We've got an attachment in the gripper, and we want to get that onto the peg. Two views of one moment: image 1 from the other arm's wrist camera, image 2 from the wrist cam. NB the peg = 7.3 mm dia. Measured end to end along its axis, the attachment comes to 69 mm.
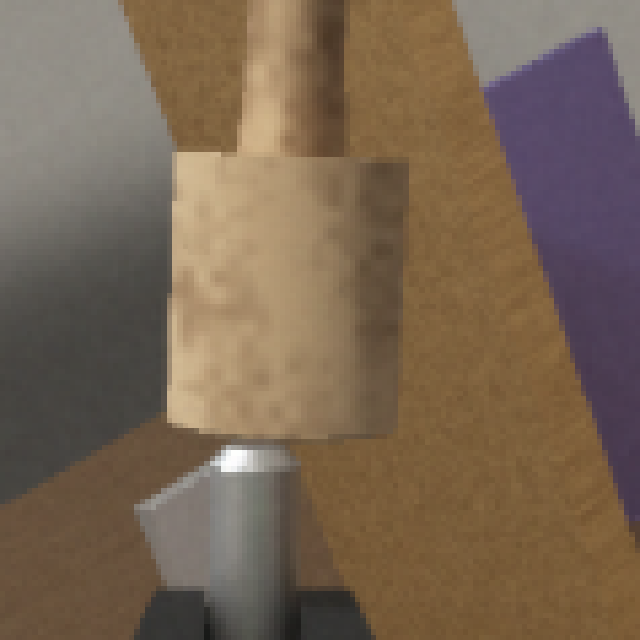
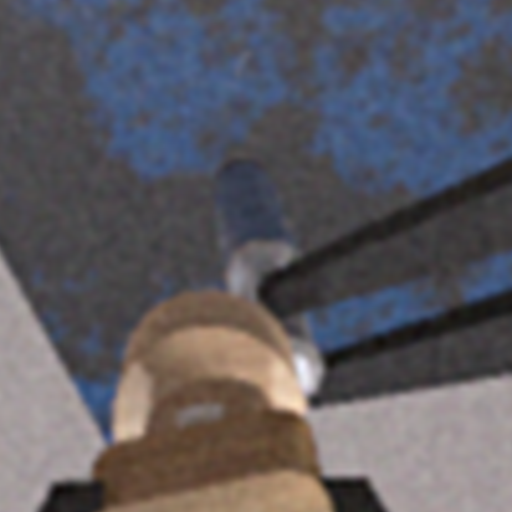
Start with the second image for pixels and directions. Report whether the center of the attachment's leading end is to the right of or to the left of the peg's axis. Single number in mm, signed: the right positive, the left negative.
-9
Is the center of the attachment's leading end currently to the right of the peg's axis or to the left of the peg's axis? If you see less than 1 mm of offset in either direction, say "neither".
left
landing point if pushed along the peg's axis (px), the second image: (209, 373)
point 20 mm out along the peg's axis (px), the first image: (257, 187)
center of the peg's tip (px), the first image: (255, 446)
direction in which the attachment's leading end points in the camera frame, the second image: [-0.03, -0.23, 0.97]
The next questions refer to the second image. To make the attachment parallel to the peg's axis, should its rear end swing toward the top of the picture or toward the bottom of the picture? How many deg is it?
down, 1°
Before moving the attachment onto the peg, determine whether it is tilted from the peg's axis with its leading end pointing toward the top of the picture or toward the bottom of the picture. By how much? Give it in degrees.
down, 1°
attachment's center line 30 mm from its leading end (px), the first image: (296, 53)
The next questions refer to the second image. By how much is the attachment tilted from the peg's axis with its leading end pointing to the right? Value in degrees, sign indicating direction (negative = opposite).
1
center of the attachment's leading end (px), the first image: (281, 425)
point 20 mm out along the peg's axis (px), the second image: (301, 420)
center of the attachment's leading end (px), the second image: (209, 374)
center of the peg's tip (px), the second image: (289, 373)
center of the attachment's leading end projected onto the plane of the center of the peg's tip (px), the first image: (281, 430)
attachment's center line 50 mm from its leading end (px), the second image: (210, 498)
